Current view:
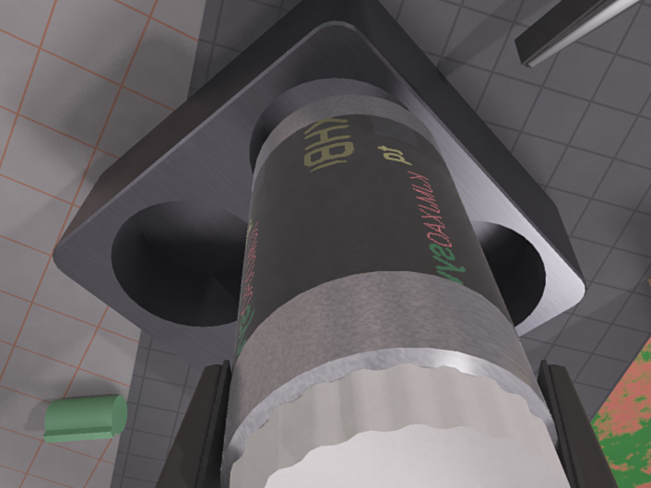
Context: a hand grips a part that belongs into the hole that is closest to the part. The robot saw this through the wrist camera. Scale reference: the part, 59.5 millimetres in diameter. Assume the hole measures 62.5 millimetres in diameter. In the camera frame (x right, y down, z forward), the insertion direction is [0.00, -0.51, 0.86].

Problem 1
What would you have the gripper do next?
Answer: Swing the part's rear end 6° left and 5° farther from the camera, pivoting on its leading end. Shift the part 4 mm left and 9 mm farther from the camera. Then guide it straight in.
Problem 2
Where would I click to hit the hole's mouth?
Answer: (338, 159)
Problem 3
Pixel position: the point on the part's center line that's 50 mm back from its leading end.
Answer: (363, 276)
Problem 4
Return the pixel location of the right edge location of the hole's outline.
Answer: (426, 166)
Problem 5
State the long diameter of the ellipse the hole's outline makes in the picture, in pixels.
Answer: 177 px
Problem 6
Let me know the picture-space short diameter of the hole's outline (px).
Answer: 151 px
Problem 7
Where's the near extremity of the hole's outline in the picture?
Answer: (344, 78)
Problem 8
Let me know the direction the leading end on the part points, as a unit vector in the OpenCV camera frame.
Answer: [-0.10, -0.45, 0.89]
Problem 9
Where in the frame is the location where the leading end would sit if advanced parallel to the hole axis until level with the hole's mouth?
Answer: (352, 138)
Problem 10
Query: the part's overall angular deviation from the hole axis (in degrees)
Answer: 7°
